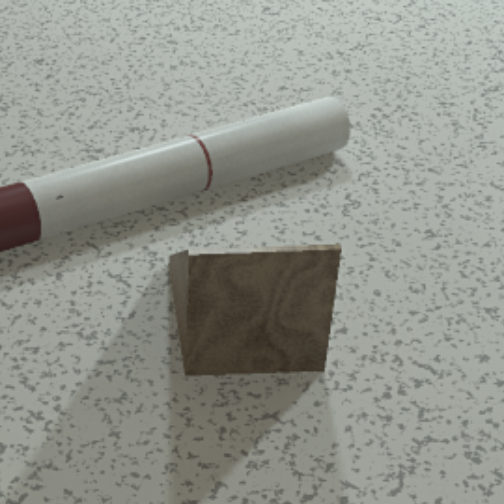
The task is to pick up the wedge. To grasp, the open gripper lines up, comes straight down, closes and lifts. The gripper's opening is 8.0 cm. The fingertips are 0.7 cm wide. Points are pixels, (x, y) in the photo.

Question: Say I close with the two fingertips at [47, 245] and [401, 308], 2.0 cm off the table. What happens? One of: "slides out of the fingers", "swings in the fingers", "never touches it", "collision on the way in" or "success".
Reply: success
